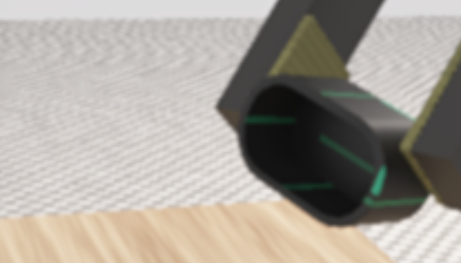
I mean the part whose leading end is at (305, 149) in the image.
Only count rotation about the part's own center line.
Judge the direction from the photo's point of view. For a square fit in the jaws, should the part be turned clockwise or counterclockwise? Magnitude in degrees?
counterclockwise, 17°
